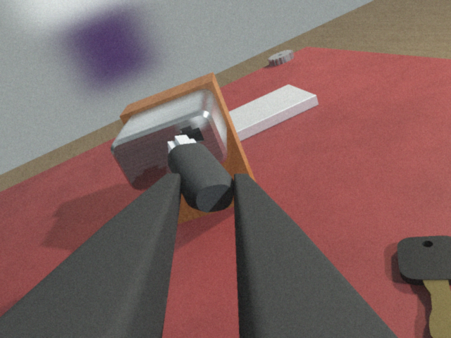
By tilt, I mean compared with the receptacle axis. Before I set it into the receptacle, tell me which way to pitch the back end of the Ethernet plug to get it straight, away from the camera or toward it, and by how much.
Away from the camera by 10°
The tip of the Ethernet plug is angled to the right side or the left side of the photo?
It is angled to the left side.
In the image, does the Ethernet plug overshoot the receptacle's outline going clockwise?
Yes.
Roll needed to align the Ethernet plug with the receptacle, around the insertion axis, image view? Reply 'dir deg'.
ccw 21
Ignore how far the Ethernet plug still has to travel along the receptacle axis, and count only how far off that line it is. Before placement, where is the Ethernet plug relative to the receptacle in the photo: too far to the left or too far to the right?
It's too far to the left.
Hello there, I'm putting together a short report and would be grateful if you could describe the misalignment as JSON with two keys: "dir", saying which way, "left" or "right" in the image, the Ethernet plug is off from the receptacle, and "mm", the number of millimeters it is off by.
{"dir": "left", "mm": 3}
